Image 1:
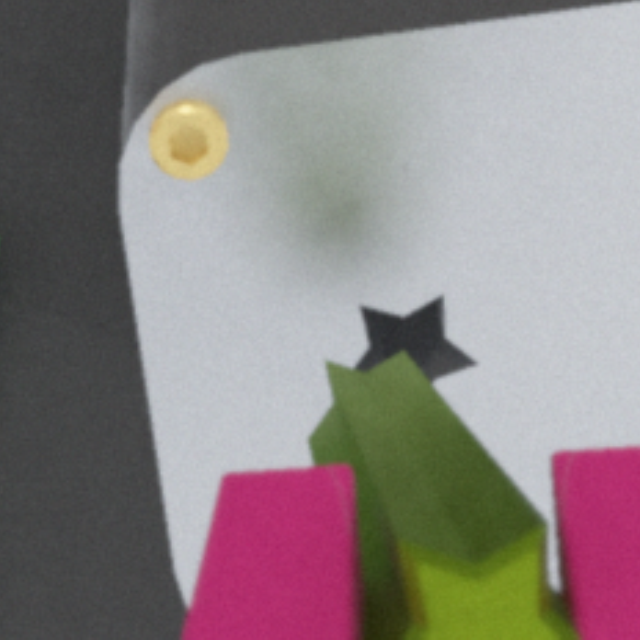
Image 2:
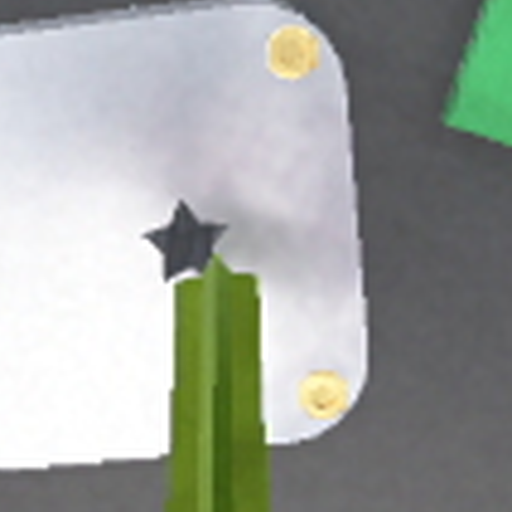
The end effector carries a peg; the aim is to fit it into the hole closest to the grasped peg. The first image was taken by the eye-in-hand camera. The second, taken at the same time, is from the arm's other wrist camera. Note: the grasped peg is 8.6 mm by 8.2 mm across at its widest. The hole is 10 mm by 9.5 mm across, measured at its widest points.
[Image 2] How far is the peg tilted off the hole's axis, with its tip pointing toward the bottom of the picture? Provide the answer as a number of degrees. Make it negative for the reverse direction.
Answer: -22
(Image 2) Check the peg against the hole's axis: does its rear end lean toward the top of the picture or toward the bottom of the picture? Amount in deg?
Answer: Down, 22°
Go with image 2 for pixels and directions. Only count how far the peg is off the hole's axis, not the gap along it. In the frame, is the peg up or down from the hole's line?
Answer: It's down from the line in the frame.
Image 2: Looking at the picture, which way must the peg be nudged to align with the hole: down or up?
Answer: Up
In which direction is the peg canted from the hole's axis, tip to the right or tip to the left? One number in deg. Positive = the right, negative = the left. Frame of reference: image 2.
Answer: -1
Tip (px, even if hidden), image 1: (369, 410)
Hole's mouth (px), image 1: (408, 353)
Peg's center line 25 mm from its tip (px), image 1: (391, 454)
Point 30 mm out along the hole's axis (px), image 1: (454, 580)
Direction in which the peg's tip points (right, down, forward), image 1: [-0.01, 0.14, 0.99]
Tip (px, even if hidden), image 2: (217, 286)
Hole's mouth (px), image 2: (186, 244)
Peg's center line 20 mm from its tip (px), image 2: (217, 410)
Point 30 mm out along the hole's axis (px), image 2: (173, 306)
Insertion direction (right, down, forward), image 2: [0.10, -0.26, 0.96]
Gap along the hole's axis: 12.3 mm
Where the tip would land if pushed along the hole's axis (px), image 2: (219, 262)
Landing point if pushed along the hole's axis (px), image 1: (356, 328)
